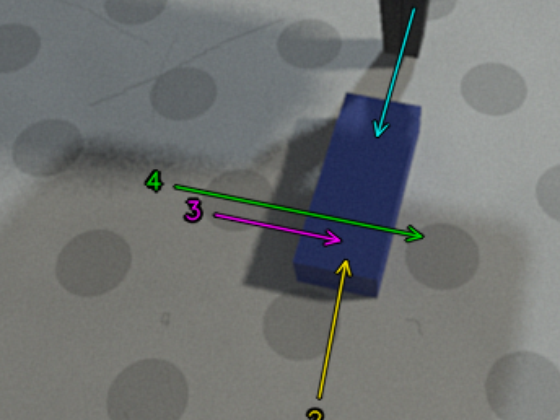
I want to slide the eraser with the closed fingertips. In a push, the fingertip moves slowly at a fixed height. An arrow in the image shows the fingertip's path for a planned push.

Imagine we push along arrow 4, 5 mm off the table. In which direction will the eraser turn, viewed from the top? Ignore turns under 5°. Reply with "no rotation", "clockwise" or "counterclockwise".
counterclockwise
